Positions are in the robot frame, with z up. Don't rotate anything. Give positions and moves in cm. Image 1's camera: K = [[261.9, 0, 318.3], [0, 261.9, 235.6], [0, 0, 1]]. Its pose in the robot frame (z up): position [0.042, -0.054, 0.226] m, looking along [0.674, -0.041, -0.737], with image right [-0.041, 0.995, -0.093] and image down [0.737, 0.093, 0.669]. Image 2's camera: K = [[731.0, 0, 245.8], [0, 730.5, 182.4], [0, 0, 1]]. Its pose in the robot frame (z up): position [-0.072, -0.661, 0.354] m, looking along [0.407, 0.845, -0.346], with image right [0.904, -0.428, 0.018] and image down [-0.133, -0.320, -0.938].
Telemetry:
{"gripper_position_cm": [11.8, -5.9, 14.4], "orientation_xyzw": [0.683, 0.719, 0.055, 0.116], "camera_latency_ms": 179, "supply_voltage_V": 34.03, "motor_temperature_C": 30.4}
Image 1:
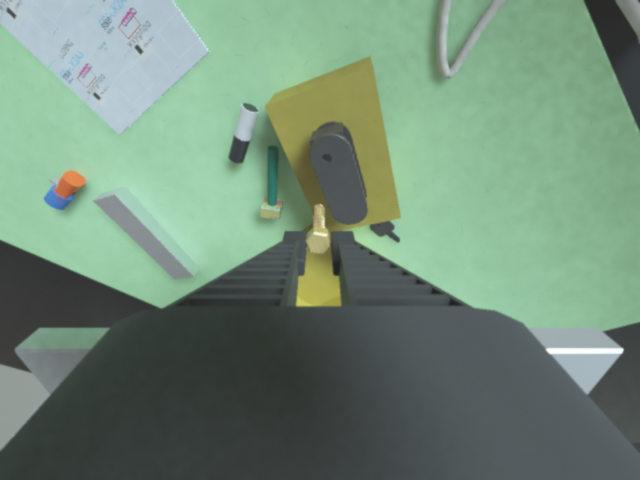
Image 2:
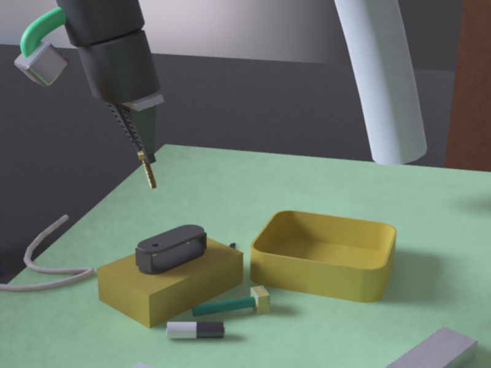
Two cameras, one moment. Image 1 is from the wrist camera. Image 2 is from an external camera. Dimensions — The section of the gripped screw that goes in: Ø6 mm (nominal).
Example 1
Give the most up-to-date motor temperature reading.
30.4 C
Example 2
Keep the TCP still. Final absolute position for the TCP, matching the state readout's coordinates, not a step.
[11.8, -5.9, 14.4]
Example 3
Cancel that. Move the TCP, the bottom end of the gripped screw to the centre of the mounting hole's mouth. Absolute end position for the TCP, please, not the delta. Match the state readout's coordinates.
[11.8, -5.9, 8.6]
